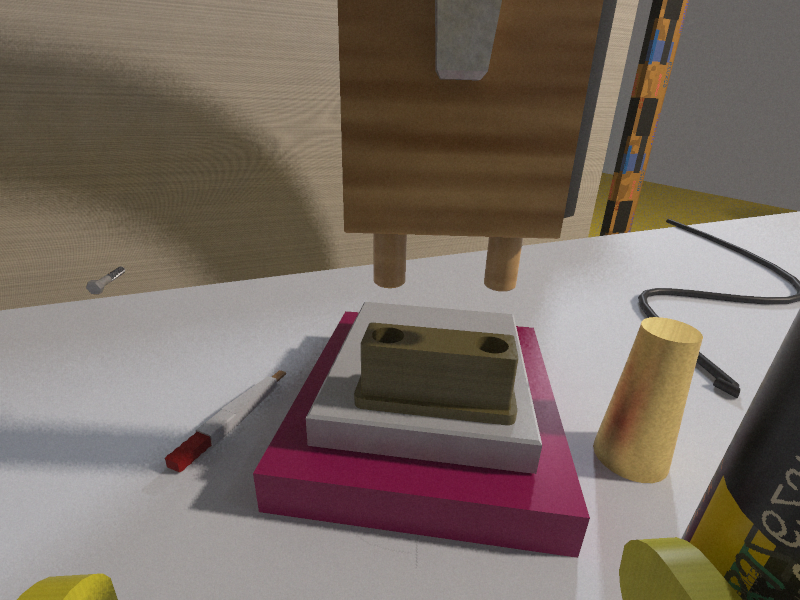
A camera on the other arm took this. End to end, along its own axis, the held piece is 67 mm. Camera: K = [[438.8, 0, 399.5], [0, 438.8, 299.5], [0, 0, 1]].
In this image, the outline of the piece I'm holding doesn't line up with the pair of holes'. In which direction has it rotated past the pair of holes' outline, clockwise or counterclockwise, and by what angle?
Counterclockwise, 7°.
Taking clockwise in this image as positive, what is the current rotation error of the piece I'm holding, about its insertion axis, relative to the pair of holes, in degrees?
-7°
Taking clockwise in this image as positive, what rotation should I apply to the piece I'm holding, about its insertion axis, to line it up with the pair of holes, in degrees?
+7°
